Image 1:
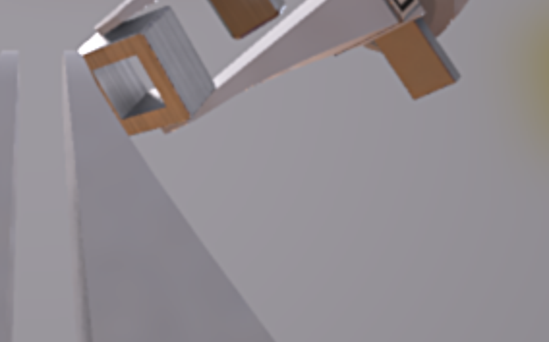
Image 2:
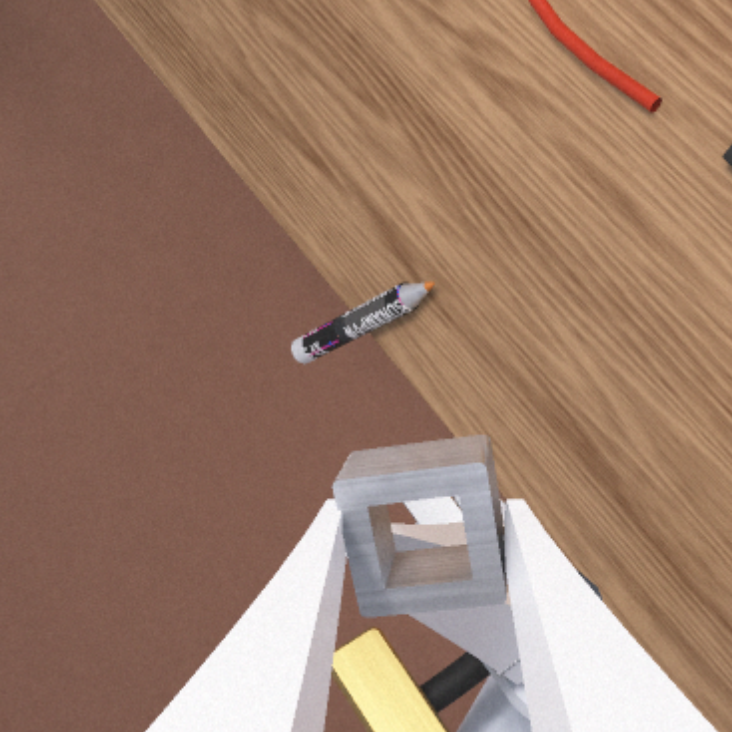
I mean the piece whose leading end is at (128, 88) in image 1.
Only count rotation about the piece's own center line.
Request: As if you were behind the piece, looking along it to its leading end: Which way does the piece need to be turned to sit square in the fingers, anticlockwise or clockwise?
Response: Clockwise
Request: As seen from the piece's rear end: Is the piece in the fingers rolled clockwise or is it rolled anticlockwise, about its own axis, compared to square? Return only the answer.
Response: Anticlockwise
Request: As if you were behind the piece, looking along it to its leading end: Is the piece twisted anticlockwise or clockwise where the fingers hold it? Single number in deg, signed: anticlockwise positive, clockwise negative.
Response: 10
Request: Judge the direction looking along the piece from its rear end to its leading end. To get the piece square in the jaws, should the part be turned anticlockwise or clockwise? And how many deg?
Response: 10° clockwise
